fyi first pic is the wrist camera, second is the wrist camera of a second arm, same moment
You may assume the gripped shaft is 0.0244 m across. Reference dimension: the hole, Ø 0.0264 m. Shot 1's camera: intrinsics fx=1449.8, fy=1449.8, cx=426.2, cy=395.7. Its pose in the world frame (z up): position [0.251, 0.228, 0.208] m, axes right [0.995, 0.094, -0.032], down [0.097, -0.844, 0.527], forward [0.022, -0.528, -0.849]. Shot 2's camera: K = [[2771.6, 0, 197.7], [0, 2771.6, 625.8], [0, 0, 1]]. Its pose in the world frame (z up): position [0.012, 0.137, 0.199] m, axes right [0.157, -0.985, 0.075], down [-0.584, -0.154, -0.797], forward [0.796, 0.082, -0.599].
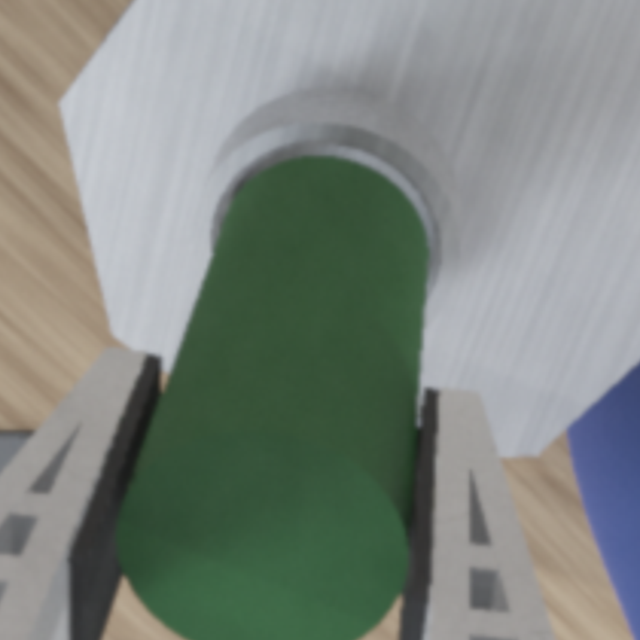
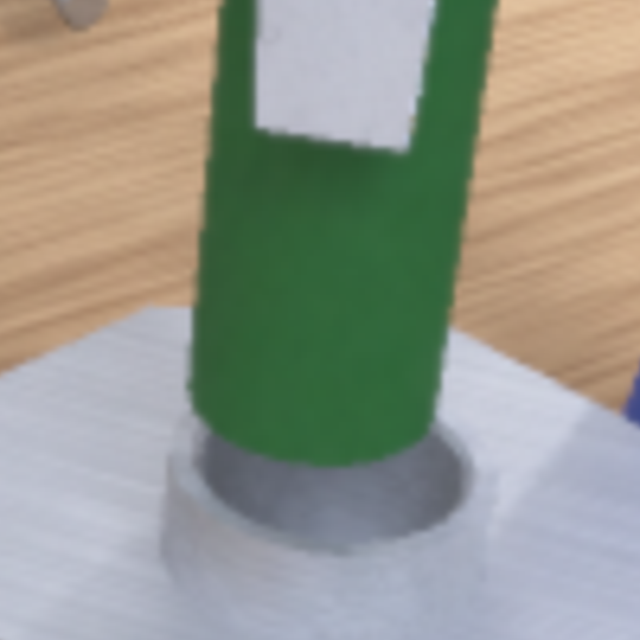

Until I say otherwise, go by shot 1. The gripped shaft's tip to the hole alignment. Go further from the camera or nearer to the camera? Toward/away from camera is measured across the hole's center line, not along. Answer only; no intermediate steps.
further
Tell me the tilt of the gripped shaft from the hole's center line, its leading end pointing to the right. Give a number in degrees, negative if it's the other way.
0
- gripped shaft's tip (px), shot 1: x=324, y=253
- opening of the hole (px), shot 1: x=326, y=249
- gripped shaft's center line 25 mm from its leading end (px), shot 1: x=302, y=361
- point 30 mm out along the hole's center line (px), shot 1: x=299, y=376
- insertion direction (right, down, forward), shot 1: [0.03, -0.53, 0.85]
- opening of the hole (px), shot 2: x=333, y=459
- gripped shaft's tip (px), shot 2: x=312, y=396
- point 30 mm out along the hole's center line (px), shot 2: x=367, y=188
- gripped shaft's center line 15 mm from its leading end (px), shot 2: x=327, y=261
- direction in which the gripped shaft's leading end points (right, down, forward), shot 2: [-0.07, 0.80, 0.60]
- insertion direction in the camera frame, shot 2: [-0.07, 0.80, 0.60]
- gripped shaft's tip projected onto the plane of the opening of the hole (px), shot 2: x=305, y=454
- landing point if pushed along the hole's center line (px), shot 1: x=329, y=228
